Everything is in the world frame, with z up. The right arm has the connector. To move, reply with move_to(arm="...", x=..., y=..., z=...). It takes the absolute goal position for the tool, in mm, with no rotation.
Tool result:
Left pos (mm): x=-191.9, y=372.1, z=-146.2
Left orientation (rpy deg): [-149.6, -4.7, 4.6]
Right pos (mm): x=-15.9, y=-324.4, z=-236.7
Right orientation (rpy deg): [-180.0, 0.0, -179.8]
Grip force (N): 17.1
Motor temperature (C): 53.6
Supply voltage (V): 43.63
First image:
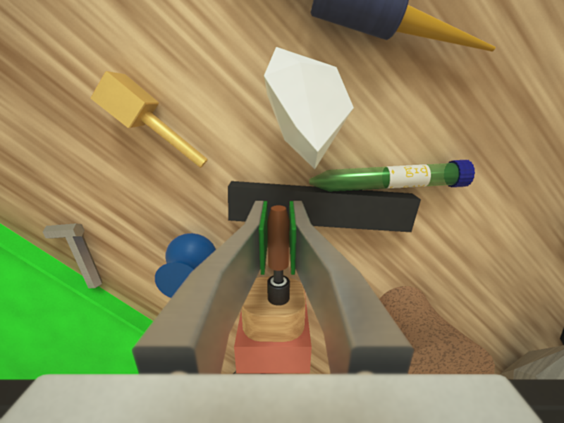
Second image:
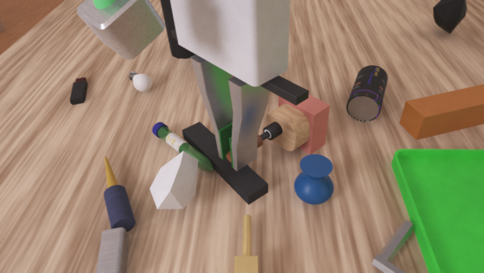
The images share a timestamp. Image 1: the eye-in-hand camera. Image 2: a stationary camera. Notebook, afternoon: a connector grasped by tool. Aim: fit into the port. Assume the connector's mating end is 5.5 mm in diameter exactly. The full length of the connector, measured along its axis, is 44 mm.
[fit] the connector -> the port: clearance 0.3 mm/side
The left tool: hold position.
move_to(arm="left", x=-191.9, y=372.1, z=-146.2)
